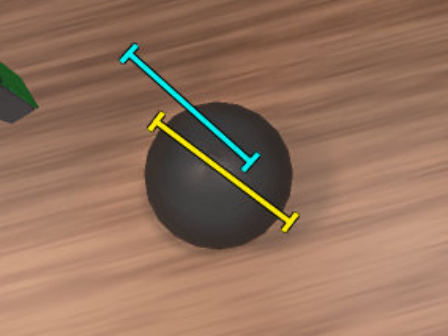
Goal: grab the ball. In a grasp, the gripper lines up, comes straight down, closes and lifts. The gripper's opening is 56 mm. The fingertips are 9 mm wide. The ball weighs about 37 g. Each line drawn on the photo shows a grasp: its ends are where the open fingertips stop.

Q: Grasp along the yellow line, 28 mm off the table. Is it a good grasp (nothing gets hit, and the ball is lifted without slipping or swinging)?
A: Yes.
